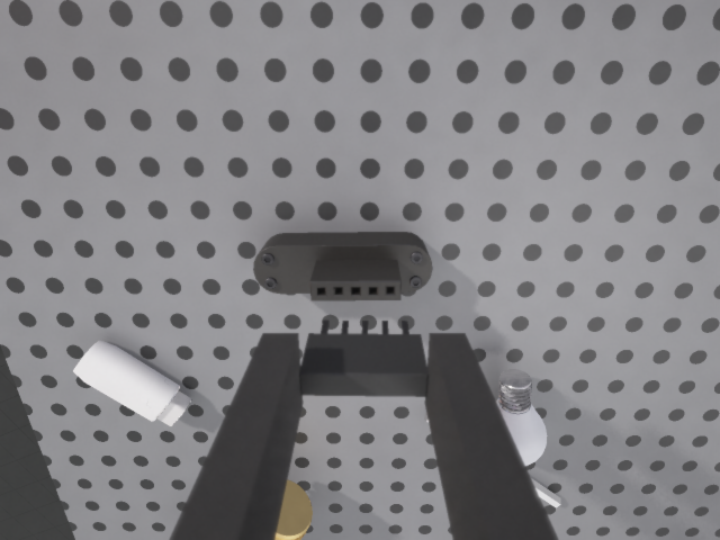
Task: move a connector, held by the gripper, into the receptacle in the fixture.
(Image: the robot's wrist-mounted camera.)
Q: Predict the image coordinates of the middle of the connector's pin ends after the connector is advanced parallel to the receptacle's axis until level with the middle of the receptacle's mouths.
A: [365, 296]

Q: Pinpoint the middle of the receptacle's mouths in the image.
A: [355, 291]

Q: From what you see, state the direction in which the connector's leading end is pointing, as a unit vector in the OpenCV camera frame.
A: [0.02, -0.41, 0.91]

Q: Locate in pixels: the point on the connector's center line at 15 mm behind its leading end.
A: [364, 359]

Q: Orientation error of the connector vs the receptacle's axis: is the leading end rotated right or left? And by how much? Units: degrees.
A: 1 deg right

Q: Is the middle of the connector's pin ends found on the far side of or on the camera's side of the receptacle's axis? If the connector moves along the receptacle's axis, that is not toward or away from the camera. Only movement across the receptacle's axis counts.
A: Far side

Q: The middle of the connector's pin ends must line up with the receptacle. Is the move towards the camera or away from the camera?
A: Towards

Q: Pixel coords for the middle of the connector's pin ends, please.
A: [365, 323]

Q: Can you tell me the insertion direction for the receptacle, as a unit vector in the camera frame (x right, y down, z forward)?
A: [0.00, -0.37, 0.93]

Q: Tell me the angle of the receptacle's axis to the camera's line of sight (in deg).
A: 26

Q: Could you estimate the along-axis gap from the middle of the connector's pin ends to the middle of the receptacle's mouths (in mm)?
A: 15.4

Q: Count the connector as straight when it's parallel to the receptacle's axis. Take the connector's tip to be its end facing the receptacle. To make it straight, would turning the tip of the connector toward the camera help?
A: No

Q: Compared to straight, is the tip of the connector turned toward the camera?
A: Yes

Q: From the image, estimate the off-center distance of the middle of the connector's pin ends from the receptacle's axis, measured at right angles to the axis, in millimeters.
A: 3.2

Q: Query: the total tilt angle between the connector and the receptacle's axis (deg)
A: 3
